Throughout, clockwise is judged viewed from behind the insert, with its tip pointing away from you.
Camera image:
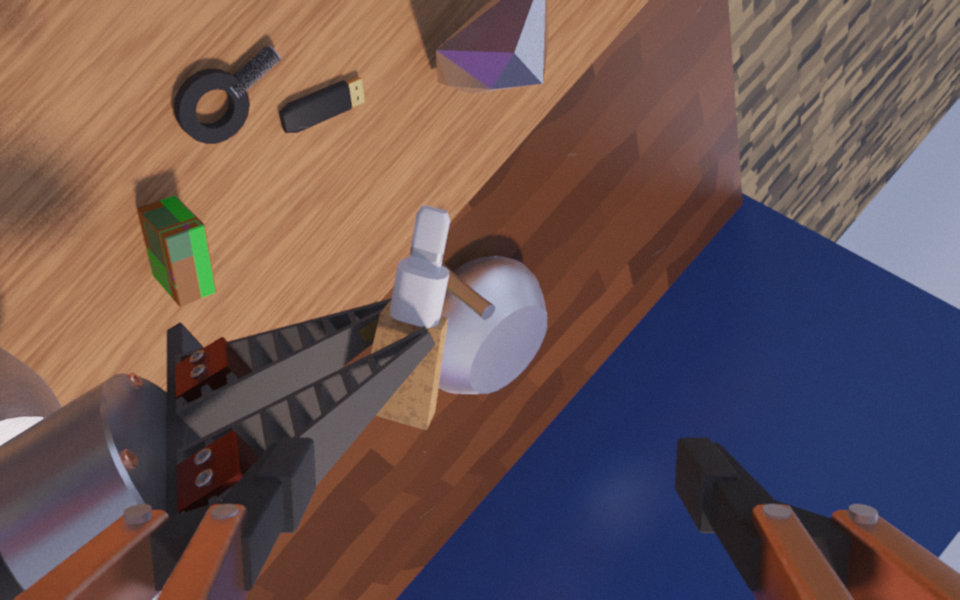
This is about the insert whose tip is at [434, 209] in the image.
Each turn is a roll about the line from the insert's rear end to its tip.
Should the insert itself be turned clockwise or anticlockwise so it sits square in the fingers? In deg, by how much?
31 degrees clockwise
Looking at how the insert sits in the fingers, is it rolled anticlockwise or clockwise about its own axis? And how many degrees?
31 degrees anticlockwise
